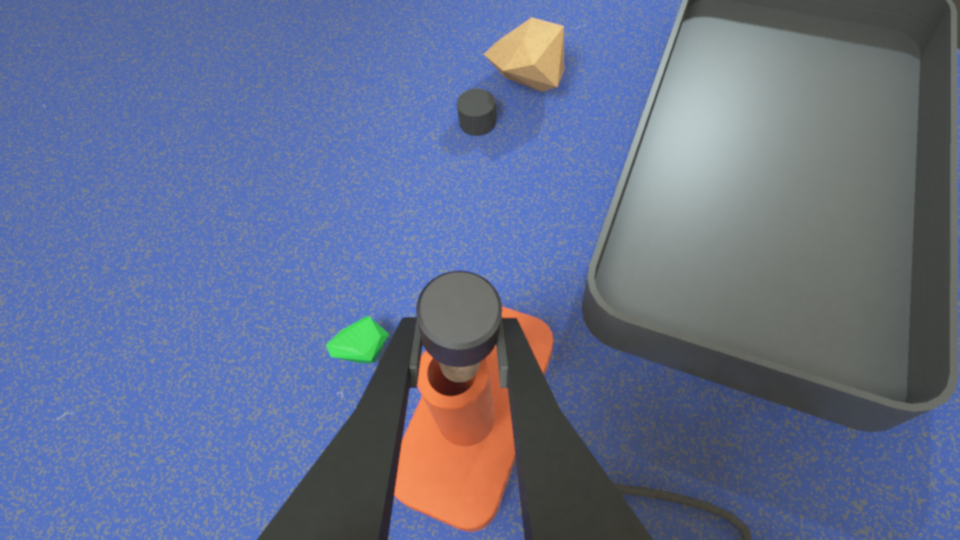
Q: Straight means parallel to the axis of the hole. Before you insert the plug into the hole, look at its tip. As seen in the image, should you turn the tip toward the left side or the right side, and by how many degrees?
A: The right side, 4.7 degrees
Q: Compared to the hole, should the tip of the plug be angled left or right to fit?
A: Right.
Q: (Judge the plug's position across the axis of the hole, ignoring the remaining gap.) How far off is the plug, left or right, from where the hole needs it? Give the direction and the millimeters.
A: 2.9 mm right
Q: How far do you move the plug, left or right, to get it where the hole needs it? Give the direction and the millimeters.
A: 2.9 mm left
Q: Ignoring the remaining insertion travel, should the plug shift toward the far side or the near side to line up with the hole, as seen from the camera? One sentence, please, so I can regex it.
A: It should shift toward the far side.
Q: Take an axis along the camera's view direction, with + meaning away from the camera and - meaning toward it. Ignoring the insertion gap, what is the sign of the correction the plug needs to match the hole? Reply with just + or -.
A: +
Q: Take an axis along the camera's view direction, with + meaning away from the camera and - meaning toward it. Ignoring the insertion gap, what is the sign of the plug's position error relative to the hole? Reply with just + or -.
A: -
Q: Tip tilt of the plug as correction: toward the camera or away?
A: As correction, the tip should be tilted 2.8° toward the camera.
